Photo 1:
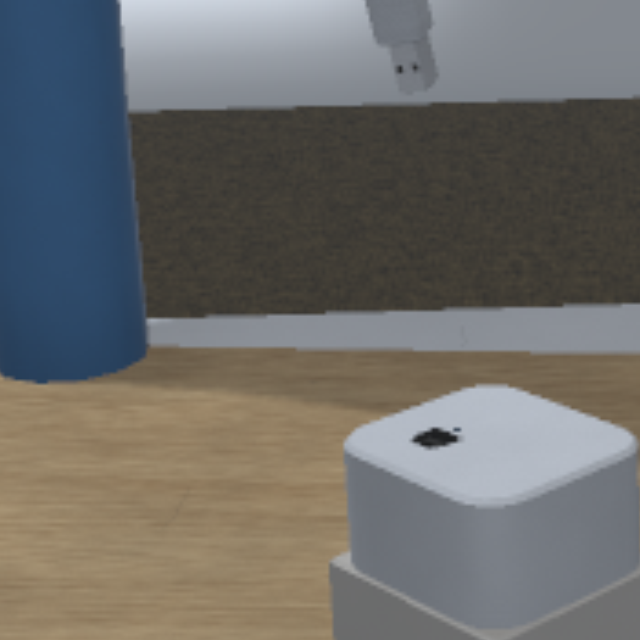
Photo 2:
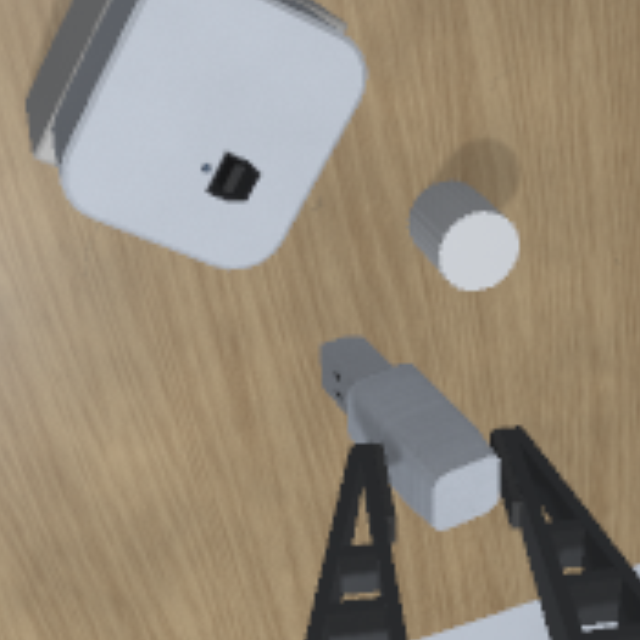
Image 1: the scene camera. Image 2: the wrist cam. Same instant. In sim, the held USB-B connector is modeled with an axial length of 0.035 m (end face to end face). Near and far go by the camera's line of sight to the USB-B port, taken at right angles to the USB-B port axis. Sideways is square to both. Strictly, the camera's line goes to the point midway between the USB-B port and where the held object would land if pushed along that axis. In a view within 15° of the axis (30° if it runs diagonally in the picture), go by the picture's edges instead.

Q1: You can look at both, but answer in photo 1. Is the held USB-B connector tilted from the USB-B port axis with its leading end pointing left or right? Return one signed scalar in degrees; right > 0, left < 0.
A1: 10
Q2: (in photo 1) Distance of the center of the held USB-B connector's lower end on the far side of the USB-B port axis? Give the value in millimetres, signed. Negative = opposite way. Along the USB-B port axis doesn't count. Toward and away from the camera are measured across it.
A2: 0.3
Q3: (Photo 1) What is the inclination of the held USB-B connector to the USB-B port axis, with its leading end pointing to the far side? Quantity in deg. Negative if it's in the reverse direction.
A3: 9
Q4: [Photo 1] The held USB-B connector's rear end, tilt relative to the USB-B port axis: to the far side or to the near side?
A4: near side
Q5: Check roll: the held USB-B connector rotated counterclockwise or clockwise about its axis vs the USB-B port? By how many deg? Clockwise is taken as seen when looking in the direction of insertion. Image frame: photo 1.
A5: 35 deg counterclockwise
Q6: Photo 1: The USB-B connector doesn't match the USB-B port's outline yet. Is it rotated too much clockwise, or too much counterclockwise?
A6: It's rotated too much counterclockwise.
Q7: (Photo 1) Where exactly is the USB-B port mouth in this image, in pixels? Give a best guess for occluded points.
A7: [434, 438]
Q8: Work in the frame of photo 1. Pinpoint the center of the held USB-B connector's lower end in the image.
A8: [417, 85]
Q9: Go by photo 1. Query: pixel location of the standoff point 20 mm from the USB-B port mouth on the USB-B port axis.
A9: [430, 357]
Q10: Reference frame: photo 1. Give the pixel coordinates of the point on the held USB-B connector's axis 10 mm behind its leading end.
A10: [407, 43]
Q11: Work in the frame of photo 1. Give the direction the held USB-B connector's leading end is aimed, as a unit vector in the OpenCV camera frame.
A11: [0.18, 0.87, 0.45]
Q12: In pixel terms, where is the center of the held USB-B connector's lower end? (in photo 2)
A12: [341, 358]
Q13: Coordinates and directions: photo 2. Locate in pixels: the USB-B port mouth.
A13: [234, 180]
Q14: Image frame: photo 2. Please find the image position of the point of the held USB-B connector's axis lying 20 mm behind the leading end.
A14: [409, 431]
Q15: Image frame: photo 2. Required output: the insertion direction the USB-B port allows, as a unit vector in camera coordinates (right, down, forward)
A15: [-0.25, -0.52, 0.82]
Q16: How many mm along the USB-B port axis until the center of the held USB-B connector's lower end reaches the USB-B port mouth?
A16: 83.3 mm
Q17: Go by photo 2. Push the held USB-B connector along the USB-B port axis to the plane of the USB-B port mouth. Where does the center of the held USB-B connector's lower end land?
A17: [233, 181]
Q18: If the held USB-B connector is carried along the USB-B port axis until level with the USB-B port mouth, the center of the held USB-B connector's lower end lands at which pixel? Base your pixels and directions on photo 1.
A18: [434, 438]
